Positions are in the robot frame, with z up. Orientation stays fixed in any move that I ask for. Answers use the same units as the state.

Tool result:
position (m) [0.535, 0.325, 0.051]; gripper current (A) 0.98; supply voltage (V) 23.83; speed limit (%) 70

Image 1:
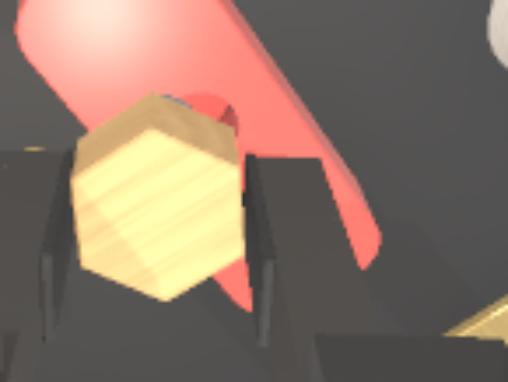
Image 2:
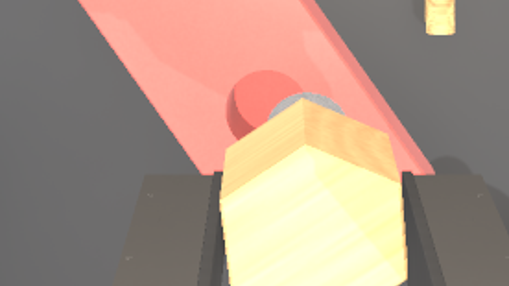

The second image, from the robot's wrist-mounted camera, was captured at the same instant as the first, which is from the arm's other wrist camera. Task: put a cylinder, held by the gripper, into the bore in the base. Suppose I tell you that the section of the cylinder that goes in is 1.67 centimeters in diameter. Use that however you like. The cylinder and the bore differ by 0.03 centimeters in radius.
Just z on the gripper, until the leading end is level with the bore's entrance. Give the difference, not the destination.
[0.000, 0.000, -0.003]

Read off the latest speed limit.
70%
